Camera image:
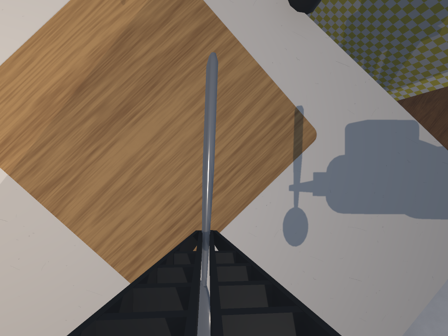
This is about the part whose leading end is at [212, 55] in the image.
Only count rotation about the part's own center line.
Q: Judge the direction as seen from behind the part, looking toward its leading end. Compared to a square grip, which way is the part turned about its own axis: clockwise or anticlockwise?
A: clockwise

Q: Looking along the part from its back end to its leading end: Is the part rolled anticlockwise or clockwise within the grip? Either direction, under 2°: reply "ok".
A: clockwise
